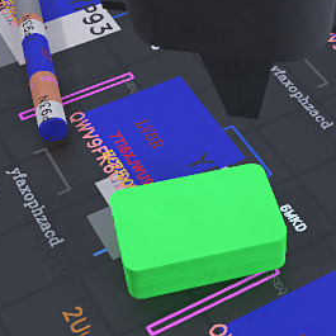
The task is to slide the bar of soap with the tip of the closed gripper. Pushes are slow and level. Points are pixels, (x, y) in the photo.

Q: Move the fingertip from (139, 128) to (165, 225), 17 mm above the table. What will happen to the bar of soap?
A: It slides, and turns counterclockwise by about 30° (seen from above).
